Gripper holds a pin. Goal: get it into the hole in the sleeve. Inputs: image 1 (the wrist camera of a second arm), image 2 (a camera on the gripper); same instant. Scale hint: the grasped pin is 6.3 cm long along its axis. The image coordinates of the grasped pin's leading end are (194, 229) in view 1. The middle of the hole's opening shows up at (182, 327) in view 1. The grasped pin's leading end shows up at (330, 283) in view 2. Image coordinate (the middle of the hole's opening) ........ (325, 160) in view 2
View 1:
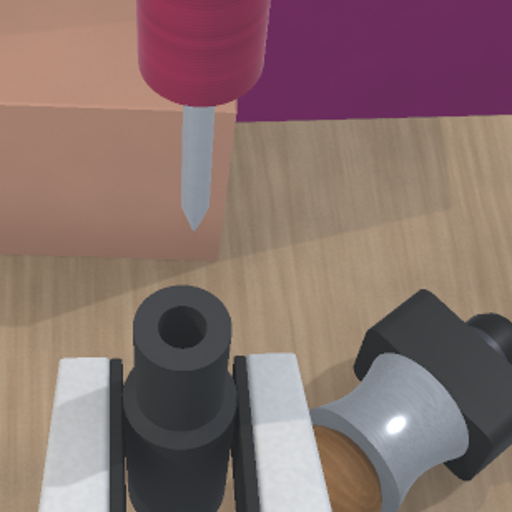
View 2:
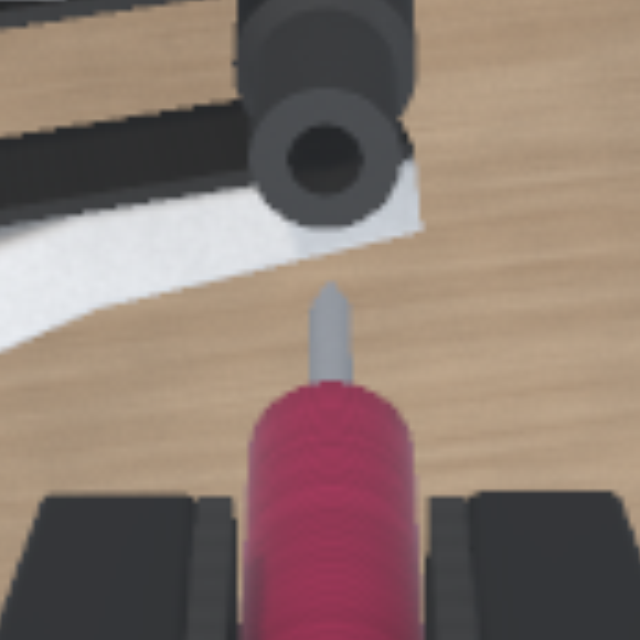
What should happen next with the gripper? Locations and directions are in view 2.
It's lined up and straight, so push it straight in.
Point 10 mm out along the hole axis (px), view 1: (184, 273)
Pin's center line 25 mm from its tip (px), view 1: (202, 15)
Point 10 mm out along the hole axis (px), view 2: (325, 225)
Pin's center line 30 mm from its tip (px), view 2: (331, 542)
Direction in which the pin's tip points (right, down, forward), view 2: [-0.01, -0.55, 0.83]
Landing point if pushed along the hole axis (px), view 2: (329, 169)
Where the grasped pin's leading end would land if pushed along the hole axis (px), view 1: (189, 325)
